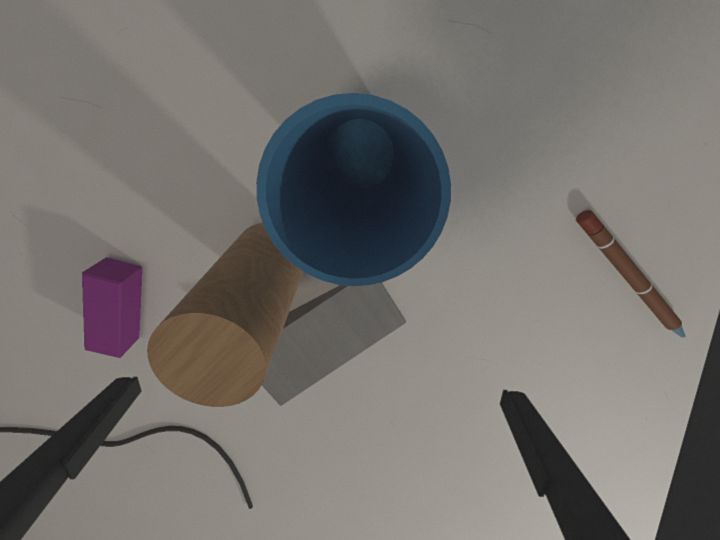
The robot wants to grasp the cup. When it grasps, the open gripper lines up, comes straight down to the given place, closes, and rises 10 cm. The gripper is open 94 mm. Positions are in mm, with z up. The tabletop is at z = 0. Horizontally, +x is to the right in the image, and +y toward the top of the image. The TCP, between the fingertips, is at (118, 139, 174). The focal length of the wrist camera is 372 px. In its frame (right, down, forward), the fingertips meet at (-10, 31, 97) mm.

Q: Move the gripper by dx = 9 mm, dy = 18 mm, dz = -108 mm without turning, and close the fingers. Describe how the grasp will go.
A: It's held firmly, and lifts cleanly.

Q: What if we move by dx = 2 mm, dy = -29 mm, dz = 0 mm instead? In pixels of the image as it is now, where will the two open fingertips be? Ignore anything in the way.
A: (171, 460) and (490, 472)

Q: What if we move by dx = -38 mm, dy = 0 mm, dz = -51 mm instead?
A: (117, 289) and (360, 297)

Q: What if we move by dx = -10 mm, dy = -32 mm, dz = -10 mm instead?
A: (153, 437) and (444, 448)

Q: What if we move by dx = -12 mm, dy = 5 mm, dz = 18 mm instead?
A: (33, 423) and (474, 439)
